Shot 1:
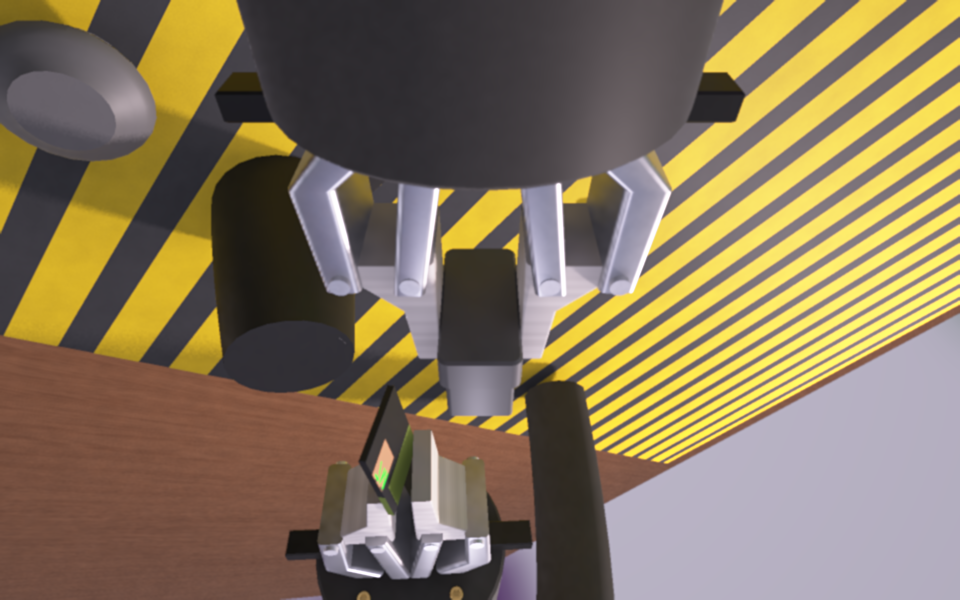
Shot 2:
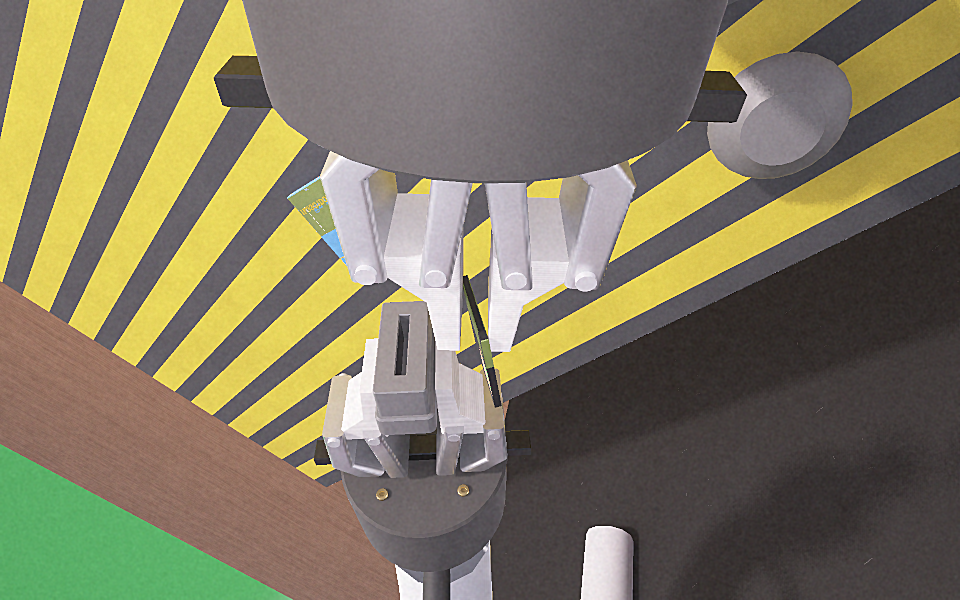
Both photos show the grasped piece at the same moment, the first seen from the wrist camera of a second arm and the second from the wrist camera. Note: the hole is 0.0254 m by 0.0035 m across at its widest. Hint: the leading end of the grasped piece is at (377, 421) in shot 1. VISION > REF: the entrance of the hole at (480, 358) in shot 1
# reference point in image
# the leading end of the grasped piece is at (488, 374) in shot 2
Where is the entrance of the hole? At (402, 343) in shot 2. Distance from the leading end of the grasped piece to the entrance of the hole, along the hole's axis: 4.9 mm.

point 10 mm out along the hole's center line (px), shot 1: (480, 379)
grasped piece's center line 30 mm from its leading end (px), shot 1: (401, 474)
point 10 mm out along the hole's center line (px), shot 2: (398, 323)
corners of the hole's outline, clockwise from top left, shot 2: (399, 314), (409, 314), (406, 374), (394, 374)
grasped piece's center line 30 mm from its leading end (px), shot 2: (474, 310)
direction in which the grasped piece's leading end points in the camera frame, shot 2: [0.13, 0.66, 0.74]
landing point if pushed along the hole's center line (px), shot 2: (488, 383)
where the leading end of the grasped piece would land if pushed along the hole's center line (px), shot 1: (374, 410)

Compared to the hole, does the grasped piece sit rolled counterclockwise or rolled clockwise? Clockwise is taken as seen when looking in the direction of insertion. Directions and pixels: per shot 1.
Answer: counterclockwise

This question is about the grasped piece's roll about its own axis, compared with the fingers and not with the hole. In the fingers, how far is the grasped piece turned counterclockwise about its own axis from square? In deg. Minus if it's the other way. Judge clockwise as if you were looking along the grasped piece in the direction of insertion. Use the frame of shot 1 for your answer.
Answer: 14.5

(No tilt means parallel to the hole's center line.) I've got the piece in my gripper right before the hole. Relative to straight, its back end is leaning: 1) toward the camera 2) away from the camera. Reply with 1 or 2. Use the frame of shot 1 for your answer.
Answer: 1

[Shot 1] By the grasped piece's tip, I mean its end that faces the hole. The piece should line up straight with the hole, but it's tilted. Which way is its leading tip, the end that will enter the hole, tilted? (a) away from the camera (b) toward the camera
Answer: a

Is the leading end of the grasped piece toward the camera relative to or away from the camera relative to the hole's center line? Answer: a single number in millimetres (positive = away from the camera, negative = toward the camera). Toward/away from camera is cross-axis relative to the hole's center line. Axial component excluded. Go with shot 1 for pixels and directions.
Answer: -13

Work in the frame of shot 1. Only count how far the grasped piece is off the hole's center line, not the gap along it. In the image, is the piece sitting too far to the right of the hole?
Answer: No

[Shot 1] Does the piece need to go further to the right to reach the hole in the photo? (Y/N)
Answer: Y

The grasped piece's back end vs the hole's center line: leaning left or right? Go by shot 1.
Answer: right

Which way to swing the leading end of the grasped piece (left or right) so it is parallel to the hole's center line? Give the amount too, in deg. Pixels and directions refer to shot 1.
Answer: right, 6.6 degrees

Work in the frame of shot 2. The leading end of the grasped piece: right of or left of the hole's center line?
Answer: right

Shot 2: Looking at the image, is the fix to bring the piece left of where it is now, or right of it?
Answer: The fix is to bring it left.

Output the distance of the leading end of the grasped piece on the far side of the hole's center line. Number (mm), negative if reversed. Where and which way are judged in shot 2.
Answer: -20

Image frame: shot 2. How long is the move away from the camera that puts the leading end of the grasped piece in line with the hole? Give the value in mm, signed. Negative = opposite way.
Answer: 20
